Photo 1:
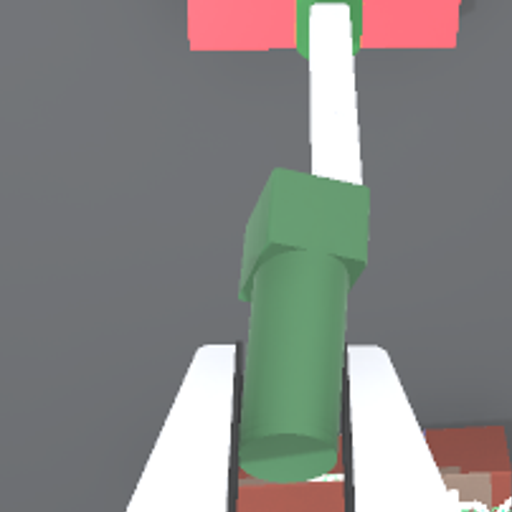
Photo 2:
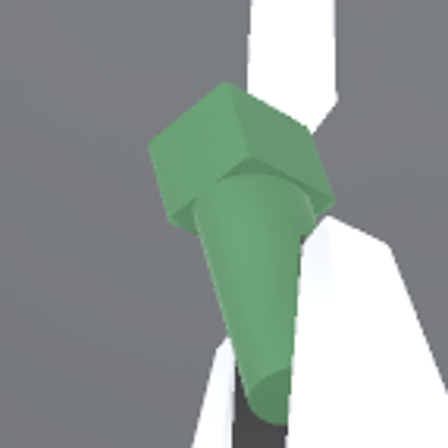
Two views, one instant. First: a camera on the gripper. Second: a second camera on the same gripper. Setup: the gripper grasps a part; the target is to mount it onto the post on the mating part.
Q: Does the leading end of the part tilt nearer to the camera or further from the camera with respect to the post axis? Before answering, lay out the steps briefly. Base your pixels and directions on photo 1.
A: If it were straight, the part would be seen about 35° from end-on
It's seen about 56° from end-on
Its rear end leans 56 - 35 = 21° further from the camera, so its leading end points nearer to the camera
So: nearer
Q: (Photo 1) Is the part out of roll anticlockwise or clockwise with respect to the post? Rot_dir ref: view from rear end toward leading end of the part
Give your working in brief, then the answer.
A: Across its leading end, its midline runs from (258, 197) to (353, 217)
Matched to the post, that would run from (257, 204) to (355, 209)
So it's rolled about 16° clockwise
So: clockwise
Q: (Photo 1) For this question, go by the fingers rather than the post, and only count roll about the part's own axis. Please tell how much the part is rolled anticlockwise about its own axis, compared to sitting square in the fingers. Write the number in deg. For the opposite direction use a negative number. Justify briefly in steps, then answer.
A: Across its leading end, its midline runs from (258, 197) to (353, 217)
Square in the fingers, that would run from (257, 204) to (355, 210)
So it's rolled about 16° clockwise
So: -16
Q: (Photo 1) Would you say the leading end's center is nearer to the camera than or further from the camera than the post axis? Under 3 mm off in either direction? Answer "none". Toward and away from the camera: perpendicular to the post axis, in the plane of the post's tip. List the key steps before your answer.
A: Photo 1: leading end at (306, 207), post at (337, 221)
Photo 2: leading end at (228, 134), post at (291, 106)
Let g be the gap along the axis, d the offset away from photo 1's camera, and s the offset to the right in photo 1
s ≈ -3.5 mm
In photo 1 it looks -1.8 mm out along the axis: 0.59 g + 0.81 d + 0.02 s = -1.8
In photo 2 it looks -6.1 mm across the axis (right is positive): 0.88 d + 0.47 s = -6.1
Solving: g = 4.0 mm, d = -5.1 mm
So: nearer
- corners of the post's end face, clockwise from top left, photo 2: (274, 79), (327, 105), (306, 132), (255, 106)
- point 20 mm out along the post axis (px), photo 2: (289, 234)
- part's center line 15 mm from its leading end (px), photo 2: (267, 255)
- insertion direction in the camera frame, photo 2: [0.06, -0.63, 0.78]
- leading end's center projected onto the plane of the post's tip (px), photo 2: (230, 111)
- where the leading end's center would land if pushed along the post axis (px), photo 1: (306, 187)
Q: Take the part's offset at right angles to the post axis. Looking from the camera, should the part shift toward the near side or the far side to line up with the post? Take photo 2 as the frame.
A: Near side
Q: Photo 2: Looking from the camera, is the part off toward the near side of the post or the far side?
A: Far side
